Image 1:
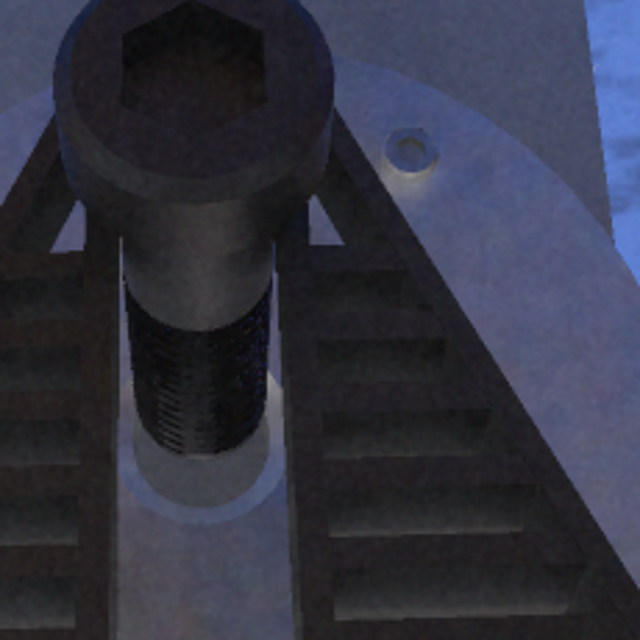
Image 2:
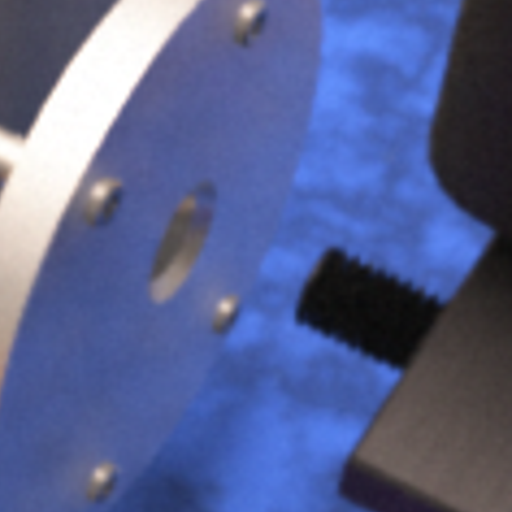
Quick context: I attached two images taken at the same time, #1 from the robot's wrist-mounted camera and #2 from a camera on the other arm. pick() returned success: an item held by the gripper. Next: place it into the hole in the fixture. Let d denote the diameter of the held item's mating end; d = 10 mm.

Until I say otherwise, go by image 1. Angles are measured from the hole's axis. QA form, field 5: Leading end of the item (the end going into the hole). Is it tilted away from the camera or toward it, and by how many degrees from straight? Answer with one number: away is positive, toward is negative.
-2°

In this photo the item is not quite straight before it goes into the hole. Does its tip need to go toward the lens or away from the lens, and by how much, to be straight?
Away from the lens, 2°

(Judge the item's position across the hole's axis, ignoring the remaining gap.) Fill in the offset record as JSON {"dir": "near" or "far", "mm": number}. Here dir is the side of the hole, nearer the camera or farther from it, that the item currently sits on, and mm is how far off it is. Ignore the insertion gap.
{"dir": "near", "mm": 3}
